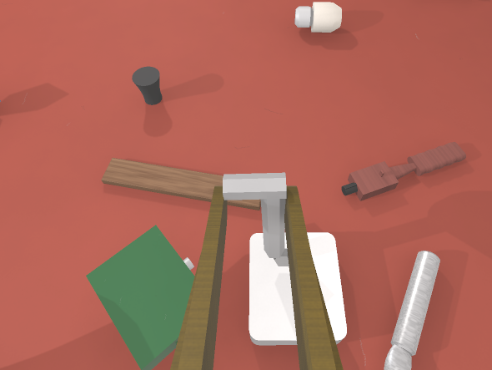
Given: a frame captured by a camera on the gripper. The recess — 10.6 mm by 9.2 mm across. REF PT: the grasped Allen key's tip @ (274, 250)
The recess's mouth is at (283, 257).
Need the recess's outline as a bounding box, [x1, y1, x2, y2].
[273, 248, 293, 266]
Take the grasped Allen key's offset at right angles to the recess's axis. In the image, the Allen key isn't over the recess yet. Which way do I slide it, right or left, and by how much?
Right, 4.8 mm
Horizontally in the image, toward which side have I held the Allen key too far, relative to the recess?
The left.
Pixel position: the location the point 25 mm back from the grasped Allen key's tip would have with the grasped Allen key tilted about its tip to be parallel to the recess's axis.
(275, 229)
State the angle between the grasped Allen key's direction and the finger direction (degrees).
69
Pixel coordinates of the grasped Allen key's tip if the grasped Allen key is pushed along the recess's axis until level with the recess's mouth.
(273, 256)
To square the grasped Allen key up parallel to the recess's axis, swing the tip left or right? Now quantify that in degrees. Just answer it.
3° left
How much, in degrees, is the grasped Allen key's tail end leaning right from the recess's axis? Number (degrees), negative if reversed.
-3
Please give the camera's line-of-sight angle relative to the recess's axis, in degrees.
19
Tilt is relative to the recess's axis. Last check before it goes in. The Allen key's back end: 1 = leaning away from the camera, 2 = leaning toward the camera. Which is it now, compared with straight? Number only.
1
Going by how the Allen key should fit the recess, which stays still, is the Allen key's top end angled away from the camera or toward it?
The top end is angled 6 degrees away from the camera.
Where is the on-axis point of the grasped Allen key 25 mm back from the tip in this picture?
(273, 224)
